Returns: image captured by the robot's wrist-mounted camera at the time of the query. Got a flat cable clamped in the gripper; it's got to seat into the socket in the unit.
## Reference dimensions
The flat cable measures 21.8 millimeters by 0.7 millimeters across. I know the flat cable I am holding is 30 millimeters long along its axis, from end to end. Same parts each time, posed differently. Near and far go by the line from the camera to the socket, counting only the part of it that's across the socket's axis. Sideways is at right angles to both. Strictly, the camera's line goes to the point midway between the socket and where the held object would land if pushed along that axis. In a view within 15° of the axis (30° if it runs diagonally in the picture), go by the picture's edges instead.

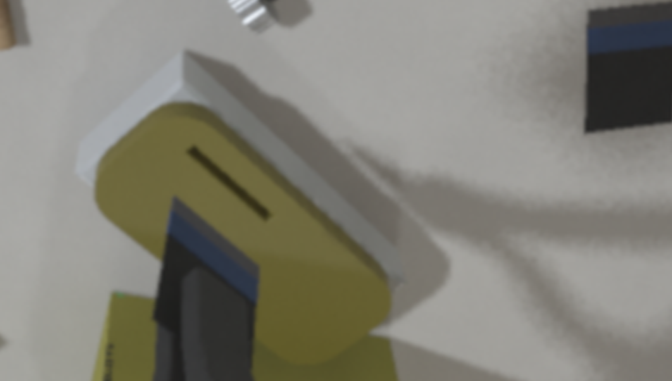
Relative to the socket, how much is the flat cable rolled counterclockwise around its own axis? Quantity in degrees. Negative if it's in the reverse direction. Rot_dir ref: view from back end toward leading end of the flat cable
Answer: 0
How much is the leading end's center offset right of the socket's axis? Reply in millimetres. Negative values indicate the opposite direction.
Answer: -3.1
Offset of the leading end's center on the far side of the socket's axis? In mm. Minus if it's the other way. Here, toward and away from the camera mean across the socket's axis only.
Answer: -3.9
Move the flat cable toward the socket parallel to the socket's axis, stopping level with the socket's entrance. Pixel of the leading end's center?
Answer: [214, 169]
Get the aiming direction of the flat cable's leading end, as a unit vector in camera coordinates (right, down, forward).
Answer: [0.10, -0.66, 0.75]
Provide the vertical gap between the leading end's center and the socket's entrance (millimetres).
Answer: 21.2 mm

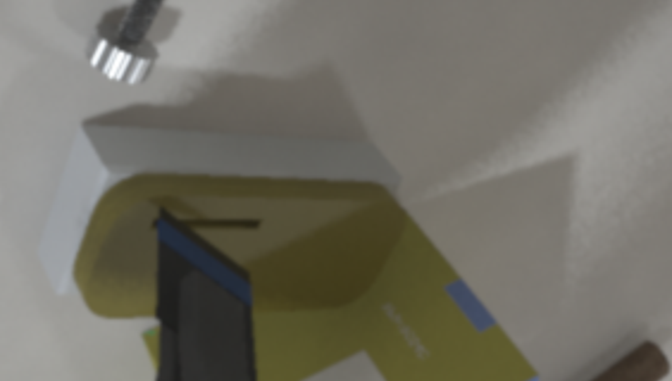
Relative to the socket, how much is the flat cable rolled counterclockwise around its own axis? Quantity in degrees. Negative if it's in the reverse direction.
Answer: -23
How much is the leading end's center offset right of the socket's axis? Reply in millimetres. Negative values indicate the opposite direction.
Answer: -2.1
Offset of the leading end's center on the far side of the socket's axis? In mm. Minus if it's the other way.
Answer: -1.7
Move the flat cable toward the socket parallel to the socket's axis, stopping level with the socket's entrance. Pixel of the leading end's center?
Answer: [195, 225]
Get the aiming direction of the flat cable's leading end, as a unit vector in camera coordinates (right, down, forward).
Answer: [0.00, -0.59, 0.81]
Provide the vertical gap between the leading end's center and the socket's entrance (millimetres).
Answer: 4.4 mm

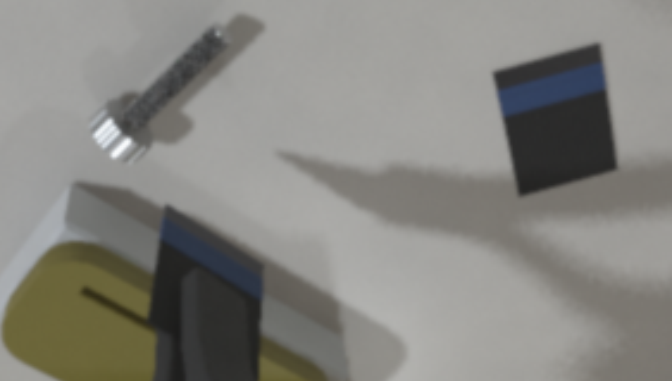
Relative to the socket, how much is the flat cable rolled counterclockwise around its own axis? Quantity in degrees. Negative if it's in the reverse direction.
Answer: -1
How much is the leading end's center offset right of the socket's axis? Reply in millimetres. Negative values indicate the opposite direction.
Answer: 14.5
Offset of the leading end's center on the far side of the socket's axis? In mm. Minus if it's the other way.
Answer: -21.9
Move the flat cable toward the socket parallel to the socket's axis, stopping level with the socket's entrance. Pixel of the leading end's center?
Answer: [214, 227]
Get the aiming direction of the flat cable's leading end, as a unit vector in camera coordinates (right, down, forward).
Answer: [0.08, -0.63, 0.77]
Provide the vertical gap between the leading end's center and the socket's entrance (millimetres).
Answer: 2.3 mm

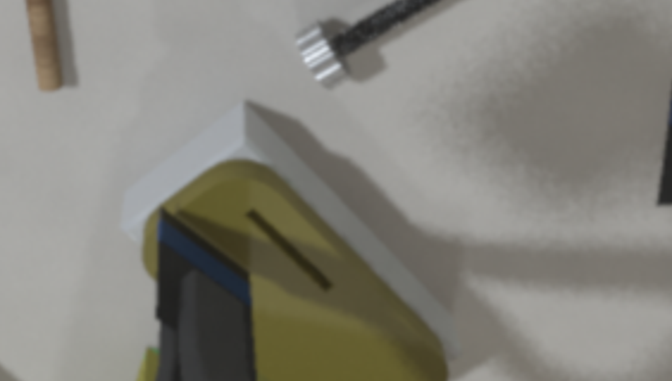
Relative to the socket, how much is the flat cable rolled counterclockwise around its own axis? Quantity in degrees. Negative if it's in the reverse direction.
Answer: 5
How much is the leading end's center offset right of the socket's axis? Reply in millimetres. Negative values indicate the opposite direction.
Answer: -15.3
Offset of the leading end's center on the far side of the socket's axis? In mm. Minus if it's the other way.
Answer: -3.8
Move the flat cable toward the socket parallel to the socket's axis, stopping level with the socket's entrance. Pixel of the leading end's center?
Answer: [205, 237]
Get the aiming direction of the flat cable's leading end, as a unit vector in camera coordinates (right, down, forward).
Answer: [0.00, -0.59, 0.81]
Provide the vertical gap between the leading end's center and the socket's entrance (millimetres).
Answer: 1.0 mm

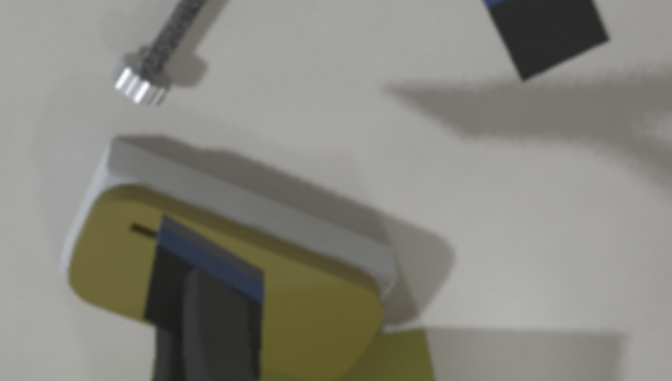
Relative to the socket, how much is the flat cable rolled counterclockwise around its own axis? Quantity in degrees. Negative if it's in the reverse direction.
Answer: -9
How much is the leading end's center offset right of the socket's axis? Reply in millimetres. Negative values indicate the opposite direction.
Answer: 6.2
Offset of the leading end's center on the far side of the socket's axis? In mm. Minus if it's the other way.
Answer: -20.6
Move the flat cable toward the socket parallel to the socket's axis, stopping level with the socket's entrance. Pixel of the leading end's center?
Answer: [216, 163]
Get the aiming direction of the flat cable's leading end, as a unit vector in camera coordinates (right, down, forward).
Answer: [0.08, -0.56, 0.83]
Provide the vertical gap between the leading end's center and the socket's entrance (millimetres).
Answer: 28.2 mm

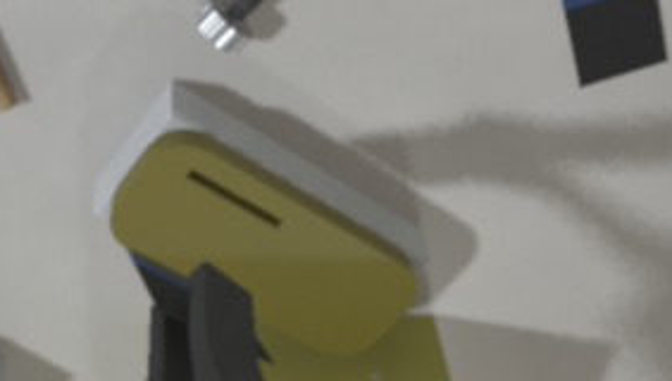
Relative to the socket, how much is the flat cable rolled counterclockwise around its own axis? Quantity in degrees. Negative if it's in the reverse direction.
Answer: 1
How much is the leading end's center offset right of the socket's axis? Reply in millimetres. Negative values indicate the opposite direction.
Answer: -11.3
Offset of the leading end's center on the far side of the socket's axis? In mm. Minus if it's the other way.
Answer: -3.7
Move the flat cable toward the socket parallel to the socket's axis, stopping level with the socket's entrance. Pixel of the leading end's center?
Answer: [180, 186]
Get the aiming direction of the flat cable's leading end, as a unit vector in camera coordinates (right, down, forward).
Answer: [-0.20, -0.30, 0.93]
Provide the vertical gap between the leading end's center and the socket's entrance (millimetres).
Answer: 29.2 mm

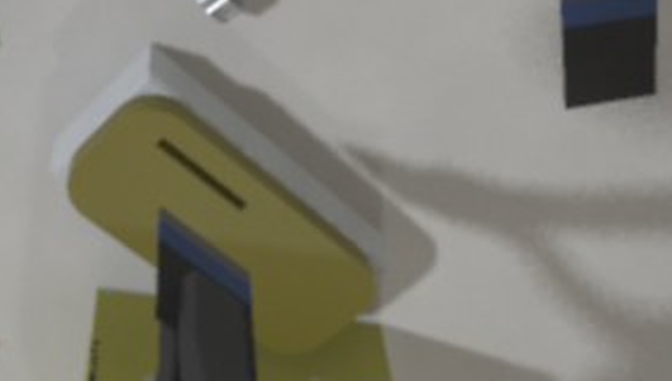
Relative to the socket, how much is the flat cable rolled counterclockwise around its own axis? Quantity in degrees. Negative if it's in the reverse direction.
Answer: 0
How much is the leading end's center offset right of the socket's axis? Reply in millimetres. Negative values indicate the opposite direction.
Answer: 0.0
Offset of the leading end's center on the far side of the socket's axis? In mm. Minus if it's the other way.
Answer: 0.0
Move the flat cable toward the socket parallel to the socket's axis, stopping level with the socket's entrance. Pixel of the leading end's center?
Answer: [203, 176]
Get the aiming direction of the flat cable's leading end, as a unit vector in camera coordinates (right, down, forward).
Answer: [0.00, -0.59, 0.81]
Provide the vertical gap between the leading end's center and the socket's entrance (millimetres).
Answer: 21.7 mm
